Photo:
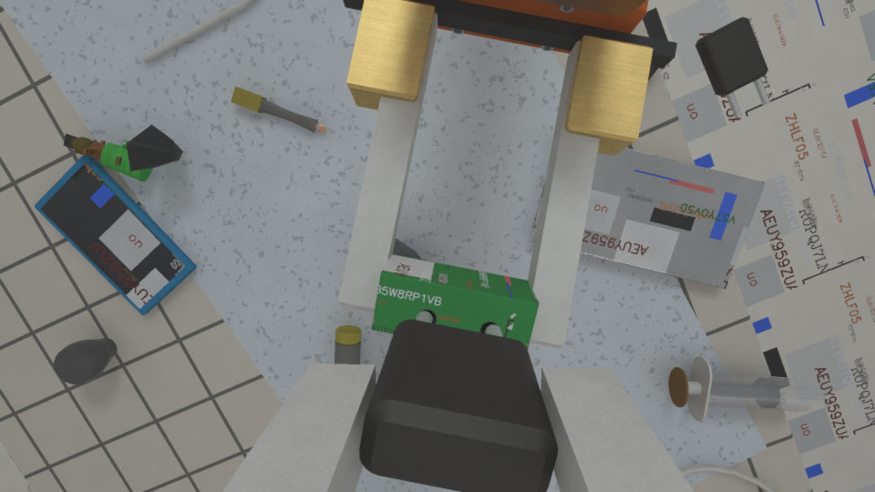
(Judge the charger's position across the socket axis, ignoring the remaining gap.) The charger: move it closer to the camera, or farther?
Farther

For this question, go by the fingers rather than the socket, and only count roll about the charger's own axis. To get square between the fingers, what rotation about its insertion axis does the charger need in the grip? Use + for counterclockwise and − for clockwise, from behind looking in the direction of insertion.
11°
